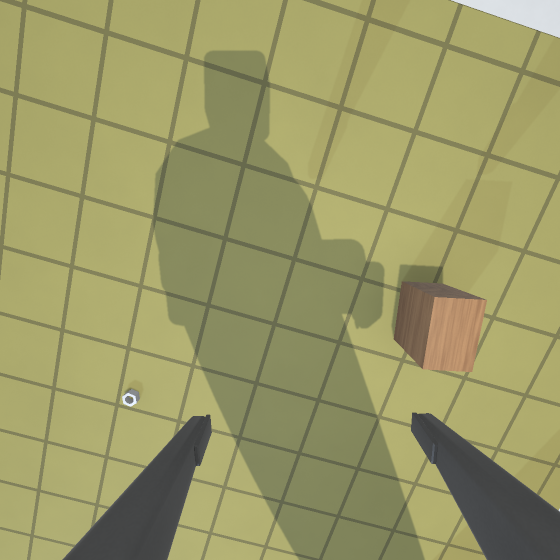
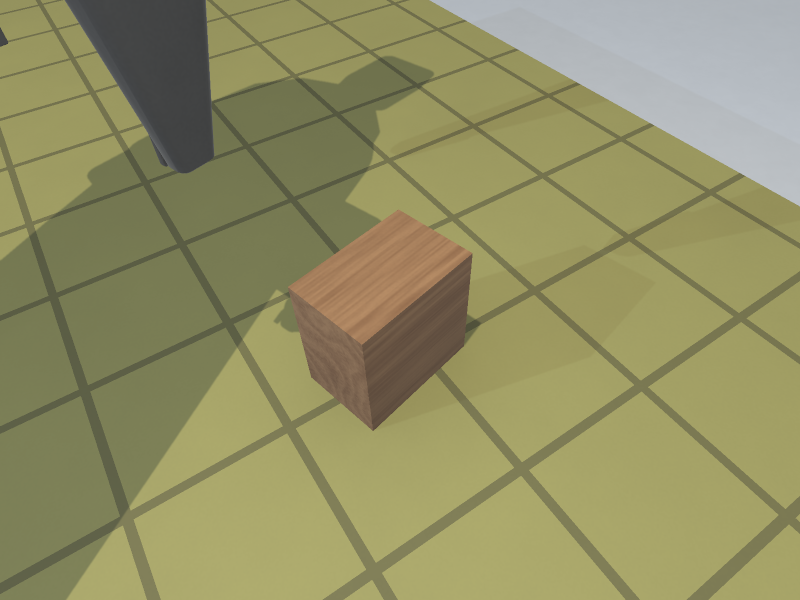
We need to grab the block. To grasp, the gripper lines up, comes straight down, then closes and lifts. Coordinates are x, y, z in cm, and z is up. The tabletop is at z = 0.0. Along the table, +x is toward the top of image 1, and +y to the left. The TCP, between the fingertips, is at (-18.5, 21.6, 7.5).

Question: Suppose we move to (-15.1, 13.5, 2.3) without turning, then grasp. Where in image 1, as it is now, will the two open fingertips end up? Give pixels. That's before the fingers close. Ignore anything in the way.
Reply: (367, 313) and (516, 311)

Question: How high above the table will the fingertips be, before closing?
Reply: 2.3 cm

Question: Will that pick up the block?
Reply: Yes
